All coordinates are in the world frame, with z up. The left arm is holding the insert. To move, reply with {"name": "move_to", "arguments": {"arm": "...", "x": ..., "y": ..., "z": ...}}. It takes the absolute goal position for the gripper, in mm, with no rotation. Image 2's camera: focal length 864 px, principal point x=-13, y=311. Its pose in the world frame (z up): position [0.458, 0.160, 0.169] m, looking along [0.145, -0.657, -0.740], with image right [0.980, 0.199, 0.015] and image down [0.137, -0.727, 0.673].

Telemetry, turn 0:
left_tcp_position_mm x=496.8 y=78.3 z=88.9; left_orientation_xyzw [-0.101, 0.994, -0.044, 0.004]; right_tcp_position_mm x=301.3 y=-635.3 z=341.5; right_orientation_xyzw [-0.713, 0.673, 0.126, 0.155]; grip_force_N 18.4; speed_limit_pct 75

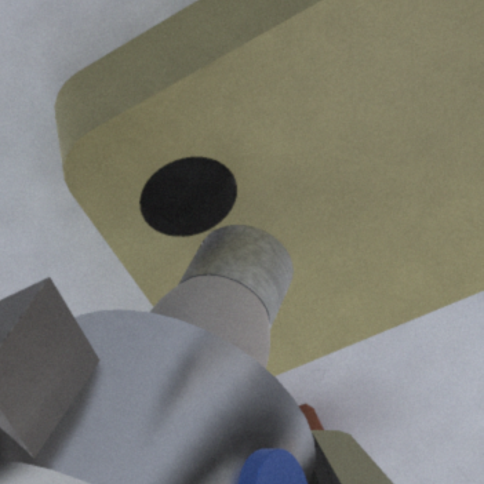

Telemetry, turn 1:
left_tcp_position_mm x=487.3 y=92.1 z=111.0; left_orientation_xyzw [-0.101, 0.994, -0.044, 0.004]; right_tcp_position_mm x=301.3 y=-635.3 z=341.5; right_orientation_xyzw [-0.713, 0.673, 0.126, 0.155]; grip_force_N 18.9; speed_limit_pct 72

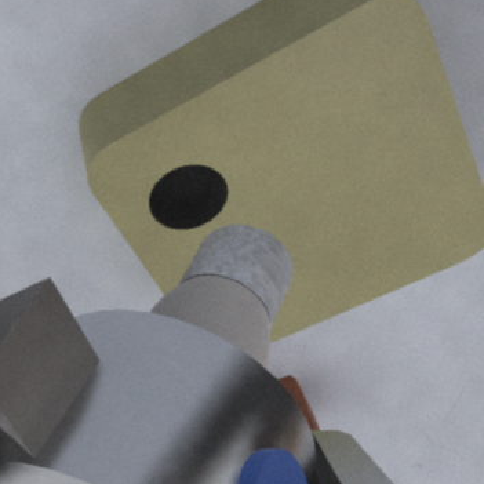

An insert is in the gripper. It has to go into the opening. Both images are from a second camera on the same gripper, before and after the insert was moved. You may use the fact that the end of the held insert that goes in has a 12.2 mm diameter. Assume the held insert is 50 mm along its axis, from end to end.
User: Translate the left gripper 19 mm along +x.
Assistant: {"name": "move_to", "arguments": {"arm": "left", "x": 506.3, "y": 92.1, "z": 111.0}}

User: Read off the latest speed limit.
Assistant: 72%
